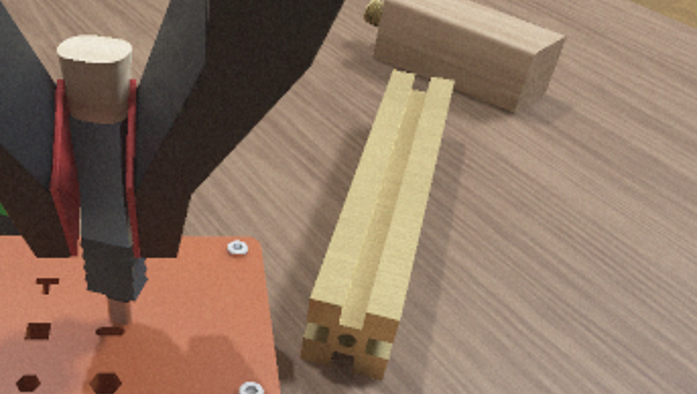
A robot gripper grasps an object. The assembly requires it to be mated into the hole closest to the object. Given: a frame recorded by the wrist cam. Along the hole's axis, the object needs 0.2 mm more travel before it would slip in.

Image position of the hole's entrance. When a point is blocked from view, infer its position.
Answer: [110, 331]

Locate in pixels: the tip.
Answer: [120, 320]

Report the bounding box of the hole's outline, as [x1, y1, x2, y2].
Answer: [95, 327, 124, 336]

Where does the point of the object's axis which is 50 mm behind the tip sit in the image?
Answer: [98, 90]

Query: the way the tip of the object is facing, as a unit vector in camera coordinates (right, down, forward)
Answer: [0.01, 0.73, 0.69]

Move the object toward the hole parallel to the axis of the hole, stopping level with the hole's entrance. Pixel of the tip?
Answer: [120, 321]

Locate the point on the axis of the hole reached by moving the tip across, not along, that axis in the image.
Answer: [110, 331]

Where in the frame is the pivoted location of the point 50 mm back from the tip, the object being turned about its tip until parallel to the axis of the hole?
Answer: [105, 90]

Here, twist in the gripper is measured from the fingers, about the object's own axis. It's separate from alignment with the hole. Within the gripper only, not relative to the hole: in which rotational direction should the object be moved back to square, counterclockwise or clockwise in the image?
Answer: Counterclockwise

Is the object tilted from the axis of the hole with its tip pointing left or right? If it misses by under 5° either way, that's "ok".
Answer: ok

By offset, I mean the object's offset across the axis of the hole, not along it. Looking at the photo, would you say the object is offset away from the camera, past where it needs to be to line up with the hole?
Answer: Yes

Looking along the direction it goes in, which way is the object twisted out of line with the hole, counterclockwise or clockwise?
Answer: It's twisted 20° clockwise out of line.

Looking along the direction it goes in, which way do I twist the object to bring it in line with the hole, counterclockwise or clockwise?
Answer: Twist it 20° counterclockwise.

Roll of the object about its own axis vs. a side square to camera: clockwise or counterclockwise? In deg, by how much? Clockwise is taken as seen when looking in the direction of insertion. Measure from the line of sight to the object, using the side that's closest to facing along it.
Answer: Clockwise, 27°
